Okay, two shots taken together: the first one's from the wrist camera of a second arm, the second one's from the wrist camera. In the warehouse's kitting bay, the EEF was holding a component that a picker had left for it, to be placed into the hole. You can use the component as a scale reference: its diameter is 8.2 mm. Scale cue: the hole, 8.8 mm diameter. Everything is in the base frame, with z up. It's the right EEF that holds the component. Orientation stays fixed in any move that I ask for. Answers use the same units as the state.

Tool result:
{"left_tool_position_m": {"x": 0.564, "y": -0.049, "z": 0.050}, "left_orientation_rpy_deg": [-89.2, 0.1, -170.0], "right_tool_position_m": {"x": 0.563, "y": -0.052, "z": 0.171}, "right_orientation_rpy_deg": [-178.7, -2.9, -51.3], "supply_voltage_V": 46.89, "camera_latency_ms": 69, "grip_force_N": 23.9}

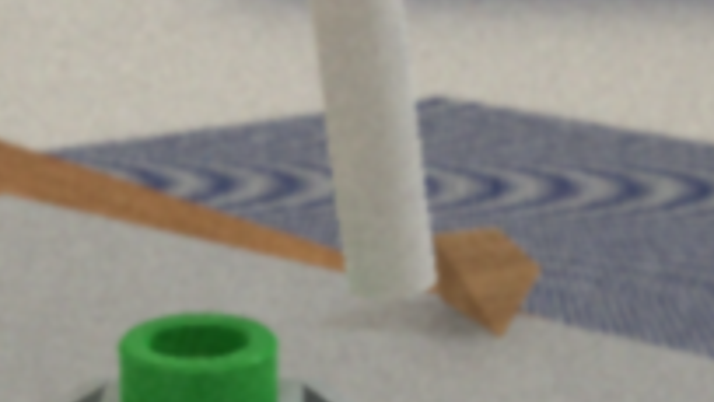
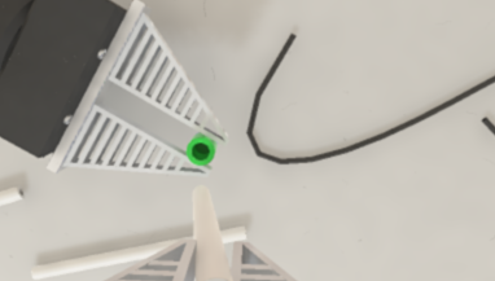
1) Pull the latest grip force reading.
23.9 N
